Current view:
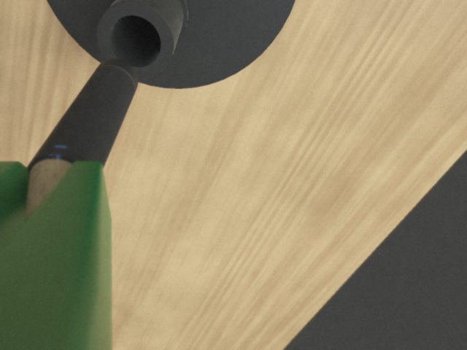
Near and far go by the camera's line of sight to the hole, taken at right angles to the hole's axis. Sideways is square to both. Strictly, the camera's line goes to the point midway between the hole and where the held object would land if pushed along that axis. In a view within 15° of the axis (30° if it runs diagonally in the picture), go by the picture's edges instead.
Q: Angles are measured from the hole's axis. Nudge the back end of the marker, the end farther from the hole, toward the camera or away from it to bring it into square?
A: Away from it

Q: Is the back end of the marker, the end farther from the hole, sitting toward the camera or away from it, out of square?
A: Toward the camera

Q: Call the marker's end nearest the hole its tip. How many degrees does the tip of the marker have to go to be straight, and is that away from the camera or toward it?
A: 2°, toward the camera

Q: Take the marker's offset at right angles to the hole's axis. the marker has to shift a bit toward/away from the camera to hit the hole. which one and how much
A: toward, 3.7 mm

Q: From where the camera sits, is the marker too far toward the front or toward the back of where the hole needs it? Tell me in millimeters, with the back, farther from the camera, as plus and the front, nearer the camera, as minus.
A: +3.7 mm

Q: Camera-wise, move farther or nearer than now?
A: Nearer
